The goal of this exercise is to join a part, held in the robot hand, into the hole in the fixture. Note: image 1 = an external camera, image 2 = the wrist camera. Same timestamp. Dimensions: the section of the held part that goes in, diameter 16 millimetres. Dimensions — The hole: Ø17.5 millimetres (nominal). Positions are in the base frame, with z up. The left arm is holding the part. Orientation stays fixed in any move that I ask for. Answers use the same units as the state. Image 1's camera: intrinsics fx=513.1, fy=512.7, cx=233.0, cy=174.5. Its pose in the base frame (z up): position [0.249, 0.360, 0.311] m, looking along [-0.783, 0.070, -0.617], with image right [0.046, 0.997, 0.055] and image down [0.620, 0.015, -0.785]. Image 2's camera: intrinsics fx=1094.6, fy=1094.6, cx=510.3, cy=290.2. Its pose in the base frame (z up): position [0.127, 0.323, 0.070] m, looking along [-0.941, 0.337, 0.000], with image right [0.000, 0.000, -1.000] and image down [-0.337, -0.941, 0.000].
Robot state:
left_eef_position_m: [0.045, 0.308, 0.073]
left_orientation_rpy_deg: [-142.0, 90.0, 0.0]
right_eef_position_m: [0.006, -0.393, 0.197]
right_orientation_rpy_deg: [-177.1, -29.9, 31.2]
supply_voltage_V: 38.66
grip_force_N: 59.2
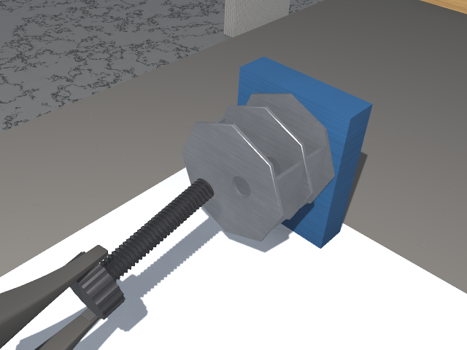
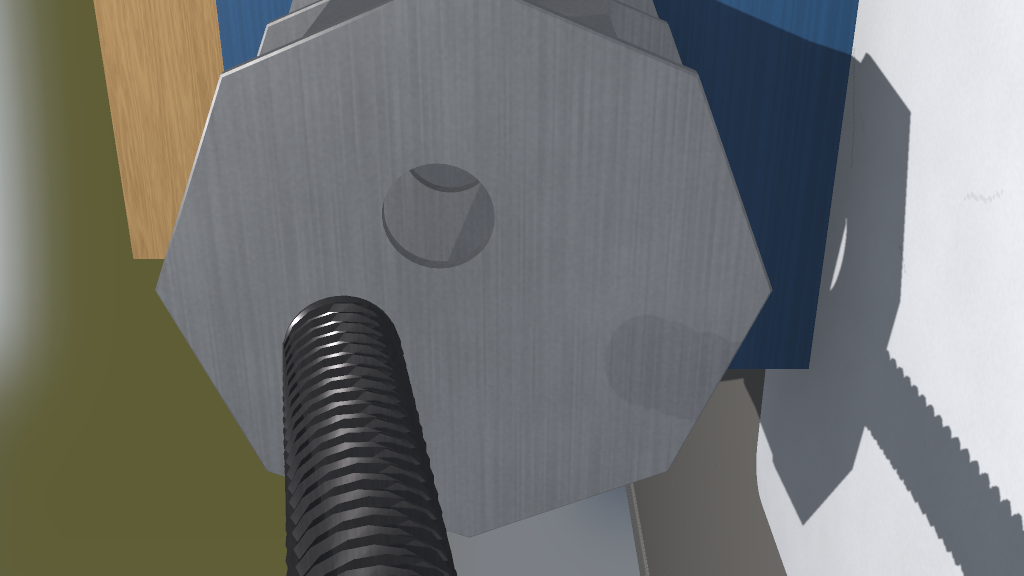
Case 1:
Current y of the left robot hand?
0.308
